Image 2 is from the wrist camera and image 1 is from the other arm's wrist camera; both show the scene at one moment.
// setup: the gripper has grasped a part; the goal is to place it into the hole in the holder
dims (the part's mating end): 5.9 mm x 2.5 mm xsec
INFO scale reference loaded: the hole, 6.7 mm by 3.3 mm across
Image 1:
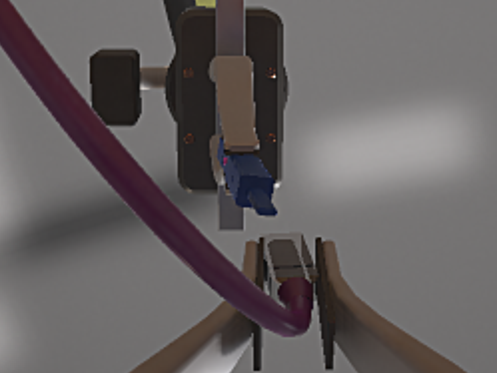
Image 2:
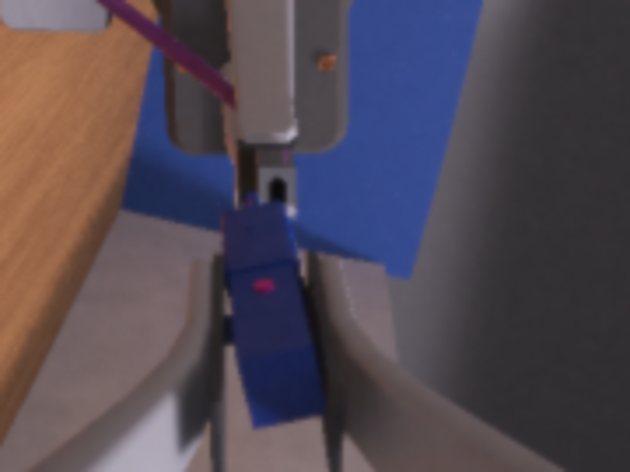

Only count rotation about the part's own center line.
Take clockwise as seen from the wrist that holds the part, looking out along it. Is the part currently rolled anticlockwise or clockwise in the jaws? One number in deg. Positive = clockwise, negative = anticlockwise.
-11
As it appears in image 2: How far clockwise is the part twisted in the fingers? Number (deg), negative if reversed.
-11
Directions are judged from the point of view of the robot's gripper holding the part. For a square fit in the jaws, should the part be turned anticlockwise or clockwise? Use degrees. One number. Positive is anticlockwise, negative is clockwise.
-11
